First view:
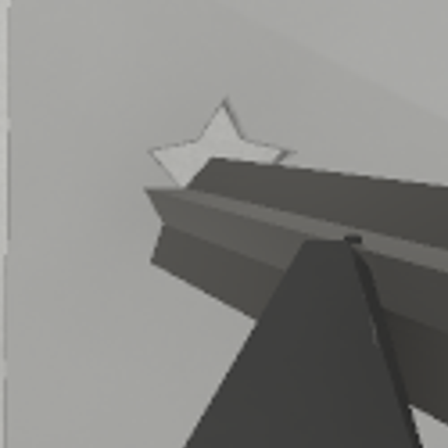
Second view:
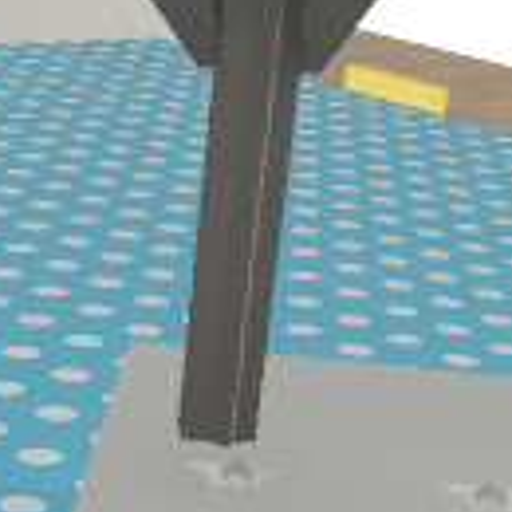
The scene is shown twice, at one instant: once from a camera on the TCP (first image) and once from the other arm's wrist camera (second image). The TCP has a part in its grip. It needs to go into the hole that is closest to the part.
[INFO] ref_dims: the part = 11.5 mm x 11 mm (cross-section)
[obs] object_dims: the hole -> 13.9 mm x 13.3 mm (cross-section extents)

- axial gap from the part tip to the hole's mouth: 6.4 mm
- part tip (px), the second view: (212, 436)
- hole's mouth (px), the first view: (220, 175)
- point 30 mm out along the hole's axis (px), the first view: (308, 238)
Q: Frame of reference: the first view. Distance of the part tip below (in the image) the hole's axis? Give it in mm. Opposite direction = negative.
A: 3.2
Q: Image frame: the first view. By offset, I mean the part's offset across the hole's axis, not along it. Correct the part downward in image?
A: No
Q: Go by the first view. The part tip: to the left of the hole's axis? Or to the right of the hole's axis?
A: left
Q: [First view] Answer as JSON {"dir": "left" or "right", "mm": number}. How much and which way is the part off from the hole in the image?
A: {"dir": "left", "mm": 3.5}
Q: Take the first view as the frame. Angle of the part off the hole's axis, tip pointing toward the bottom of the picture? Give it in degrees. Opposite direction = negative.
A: 6
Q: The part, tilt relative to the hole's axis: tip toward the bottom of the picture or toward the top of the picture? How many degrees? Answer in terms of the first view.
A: down, 6 degrees
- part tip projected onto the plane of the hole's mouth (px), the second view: (210, 479)
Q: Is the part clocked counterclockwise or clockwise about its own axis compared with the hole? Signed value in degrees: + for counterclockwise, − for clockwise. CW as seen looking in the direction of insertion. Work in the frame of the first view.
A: -11
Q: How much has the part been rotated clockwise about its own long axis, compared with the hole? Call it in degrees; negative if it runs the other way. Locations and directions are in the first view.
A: 11
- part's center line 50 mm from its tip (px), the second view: (255, 56)
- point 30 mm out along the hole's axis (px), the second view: (249, 265)
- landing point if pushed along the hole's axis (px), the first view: (184, 207)
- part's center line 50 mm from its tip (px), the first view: (429, 296)
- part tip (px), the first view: (197, 219)
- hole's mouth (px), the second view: (235, 473)
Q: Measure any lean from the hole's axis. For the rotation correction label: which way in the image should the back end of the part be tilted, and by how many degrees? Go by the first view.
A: Left, 3°
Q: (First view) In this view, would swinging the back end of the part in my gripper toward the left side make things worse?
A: No
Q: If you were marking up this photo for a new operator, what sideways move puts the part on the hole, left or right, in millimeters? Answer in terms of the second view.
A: Right, 3.6 mm
